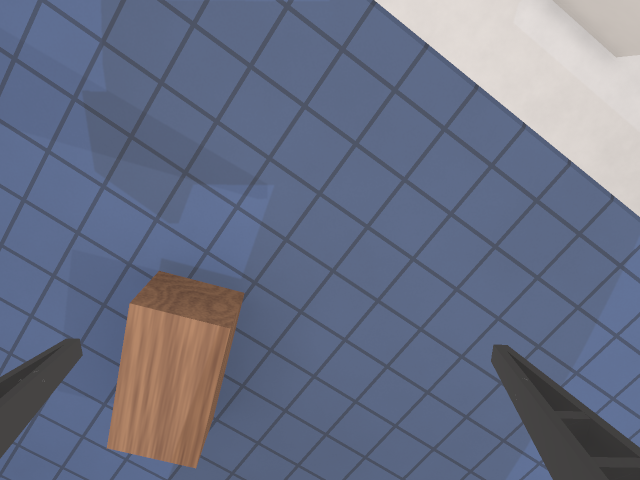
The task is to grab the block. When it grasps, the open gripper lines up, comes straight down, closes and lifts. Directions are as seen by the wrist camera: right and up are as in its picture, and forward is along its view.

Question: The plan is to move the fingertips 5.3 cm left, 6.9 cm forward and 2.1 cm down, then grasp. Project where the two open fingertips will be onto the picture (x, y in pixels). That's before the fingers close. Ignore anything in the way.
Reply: (43, 356) and (300, 360)

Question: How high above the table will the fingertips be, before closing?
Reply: 1.3 cm

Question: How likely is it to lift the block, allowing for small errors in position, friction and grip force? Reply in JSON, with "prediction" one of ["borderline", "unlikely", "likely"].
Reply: {"prediction": "likely"}
